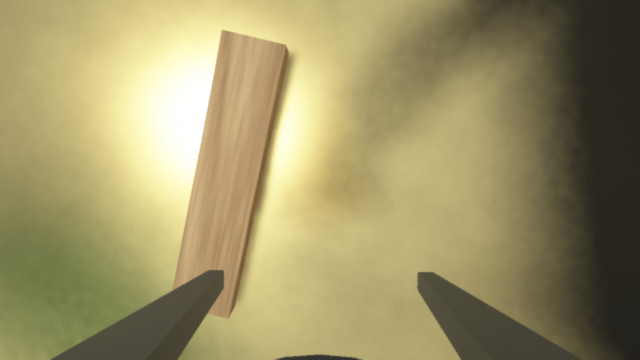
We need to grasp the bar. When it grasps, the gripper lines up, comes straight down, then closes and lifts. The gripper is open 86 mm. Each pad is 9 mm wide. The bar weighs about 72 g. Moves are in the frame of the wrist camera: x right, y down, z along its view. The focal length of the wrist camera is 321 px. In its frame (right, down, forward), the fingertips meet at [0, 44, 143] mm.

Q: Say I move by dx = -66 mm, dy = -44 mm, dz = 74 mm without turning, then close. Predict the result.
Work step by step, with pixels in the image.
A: Open fingertips: [159, 180] and [286, 181]
Their height above the table: 6 mm
Way in: clear.
The fingers overlap it by 11 mm from their tips.
Width at the pads: 42 mm
Once gripped, the pads press on it about 10° from head-on.
Weight: about 72 g
Center of mass: [228, 179], 1 mm horizontally from the middle of where it's gripped
The pads can hold that.
Answer: It's held firmly, and lifts cleanly.

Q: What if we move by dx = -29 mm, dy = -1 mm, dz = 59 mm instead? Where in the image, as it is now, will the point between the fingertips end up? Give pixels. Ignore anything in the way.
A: [274, 248]

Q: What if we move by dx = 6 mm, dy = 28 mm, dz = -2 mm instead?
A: [333, 343]

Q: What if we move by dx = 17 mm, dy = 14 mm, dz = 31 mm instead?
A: [351, 286]

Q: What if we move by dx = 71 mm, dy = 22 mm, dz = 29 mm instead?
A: [453, 302]

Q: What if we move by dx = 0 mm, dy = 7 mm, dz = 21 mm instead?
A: [320, 280]

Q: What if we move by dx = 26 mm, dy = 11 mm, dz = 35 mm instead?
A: [367, 280]

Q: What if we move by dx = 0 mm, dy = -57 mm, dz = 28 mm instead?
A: [320, 155]

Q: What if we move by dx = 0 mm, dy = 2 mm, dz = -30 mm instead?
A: [320, 311]
